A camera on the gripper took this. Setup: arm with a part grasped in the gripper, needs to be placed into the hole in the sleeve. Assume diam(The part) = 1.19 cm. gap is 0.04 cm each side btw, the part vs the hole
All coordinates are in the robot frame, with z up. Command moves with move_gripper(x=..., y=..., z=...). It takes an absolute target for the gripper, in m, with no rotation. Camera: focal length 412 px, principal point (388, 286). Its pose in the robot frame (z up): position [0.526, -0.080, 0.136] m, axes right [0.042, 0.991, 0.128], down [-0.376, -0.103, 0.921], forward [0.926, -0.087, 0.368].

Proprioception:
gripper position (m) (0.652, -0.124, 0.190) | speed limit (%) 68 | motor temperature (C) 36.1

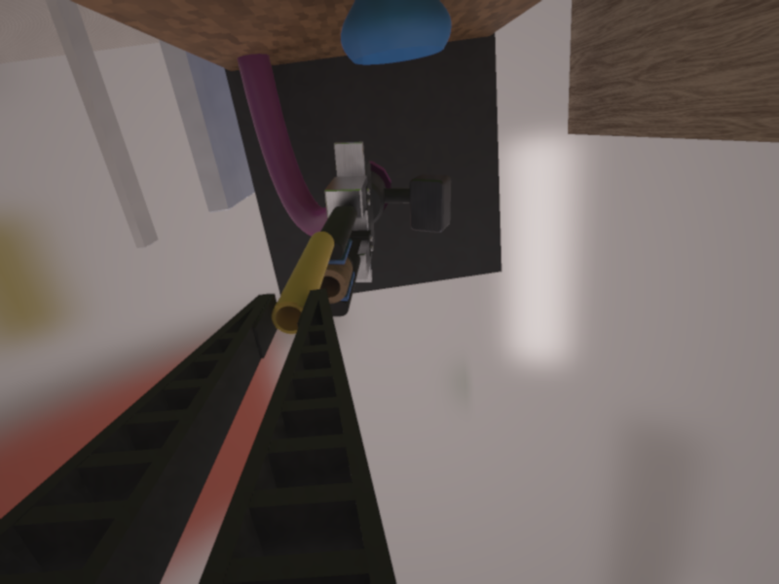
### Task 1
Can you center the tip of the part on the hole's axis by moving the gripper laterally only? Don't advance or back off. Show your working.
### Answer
Now at (0.652, -0.124, 0.190)
Move by (0.002, -0.002, 0.026)
x: 0.652 + 0.002 = 0.654
y: -0.124 - 0.002 = -0.126
z: 0.190 + 0.026 = 0.216
Answer: move_gripper(x=0.654, y=-0.126, z=0.216)
